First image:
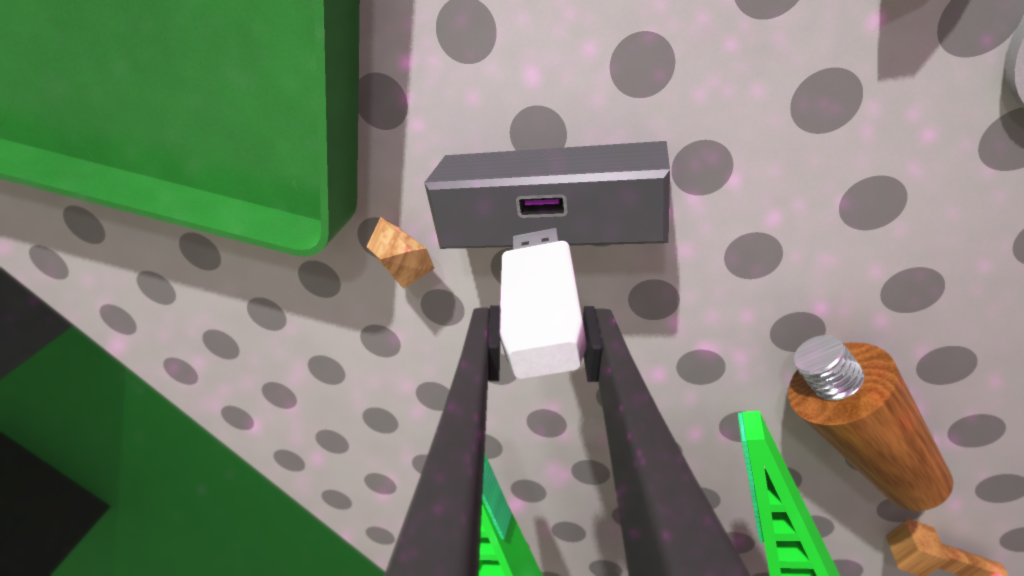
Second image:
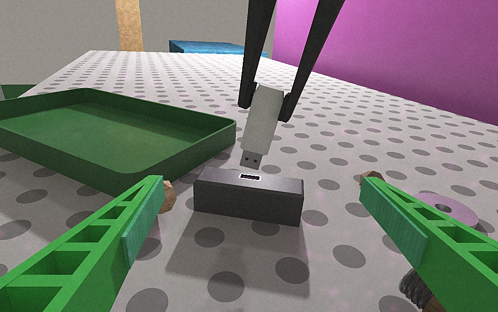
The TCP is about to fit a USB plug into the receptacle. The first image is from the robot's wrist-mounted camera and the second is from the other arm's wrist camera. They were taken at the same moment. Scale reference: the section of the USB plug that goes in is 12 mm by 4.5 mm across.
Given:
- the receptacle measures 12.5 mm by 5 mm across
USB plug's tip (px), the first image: (536, 238)
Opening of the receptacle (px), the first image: (541, 206)
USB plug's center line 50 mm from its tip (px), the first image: (544, 359)
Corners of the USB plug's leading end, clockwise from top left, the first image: (512, 235), (556, 227), (559, 241), (516, 249)
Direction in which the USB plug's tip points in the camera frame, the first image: [0.00, -0.54, 0.84]
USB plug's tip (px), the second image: (249, 166)
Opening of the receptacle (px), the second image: (250, 177)
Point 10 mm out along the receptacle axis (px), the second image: (251, 163)
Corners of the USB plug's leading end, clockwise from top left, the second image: (240, 162), (258, 167), (258, 170), (239, 165)
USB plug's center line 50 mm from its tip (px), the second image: (271, 87)
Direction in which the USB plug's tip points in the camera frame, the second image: [-0.24, 0.86, 0.45]
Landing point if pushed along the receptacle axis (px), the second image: (248, 180)
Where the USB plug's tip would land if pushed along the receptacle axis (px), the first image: (541, 221)

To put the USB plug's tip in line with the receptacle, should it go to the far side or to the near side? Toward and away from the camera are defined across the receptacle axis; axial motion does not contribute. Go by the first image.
Near side

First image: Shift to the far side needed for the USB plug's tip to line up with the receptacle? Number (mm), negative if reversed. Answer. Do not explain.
-4.6

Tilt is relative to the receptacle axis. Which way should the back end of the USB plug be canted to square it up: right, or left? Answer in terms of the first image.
It should be canted left.

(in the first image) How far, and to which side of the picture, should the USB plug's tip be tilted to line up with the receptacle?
10° to the right

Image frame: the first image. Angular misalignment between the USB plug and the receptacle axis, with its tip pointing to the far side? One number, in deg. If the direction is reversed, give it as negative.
4

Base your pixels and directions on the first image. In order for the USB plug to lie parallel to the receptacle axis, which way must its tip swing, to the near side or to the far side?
Near side

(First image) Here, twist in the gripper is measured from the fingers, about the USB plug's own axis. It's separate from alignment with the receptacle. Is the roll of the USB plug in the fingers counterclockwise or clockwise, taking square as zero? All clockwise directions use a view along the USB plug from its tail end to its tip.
Counterclockwise

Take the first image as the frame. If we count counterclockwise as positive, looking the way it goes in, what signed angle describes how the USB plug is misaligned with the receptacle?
4°
